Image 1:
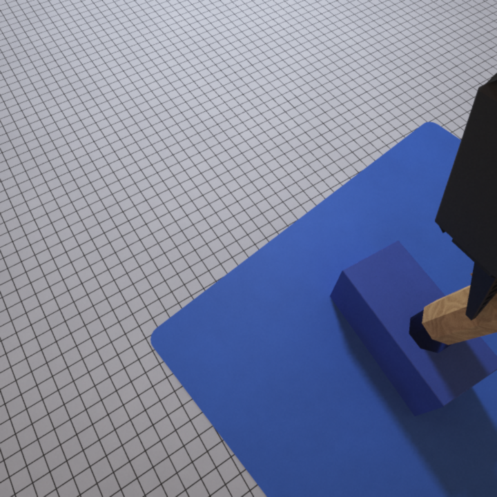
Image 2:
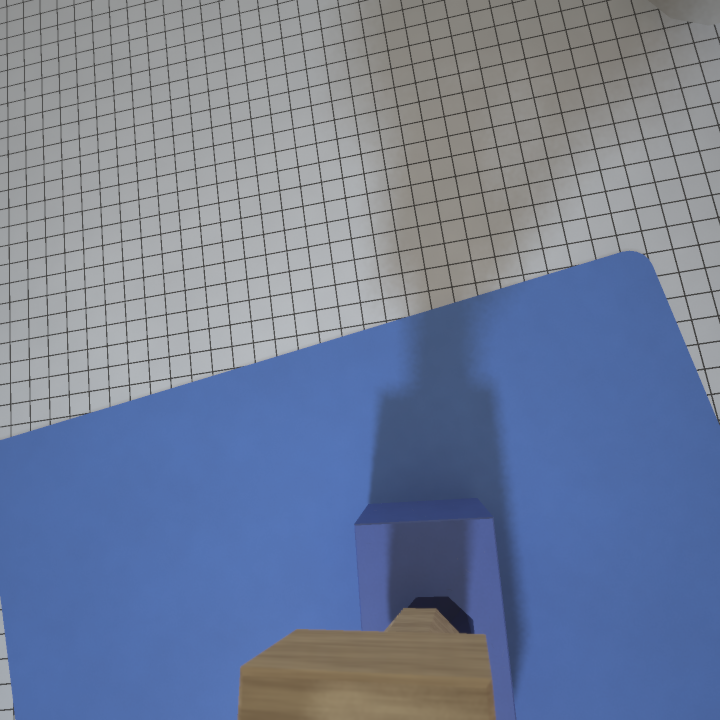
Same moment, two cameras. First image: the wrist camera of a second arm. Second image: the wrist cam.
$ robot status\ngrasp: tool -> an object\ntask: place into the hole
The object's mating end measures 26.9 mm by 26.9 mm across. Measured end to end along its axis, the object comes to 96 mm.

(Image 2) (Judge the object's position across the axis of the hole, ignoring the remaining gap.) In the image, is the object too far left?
Yes
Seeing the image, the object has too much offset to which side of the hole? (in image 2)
The left
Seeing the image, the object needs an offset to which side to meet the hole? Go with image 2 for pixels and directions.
The right
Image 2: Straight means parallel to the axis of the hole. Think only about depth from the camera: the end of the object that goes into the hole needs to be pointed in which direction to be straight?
Toward the camera
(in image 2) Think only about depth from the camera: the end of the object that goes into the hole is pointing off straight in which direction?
Away from the camera
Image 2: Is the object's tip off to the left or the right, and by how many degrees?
The right, 5°
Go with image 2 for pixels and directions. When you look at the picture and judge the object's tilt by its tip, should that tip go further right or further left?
The tip should go further left.
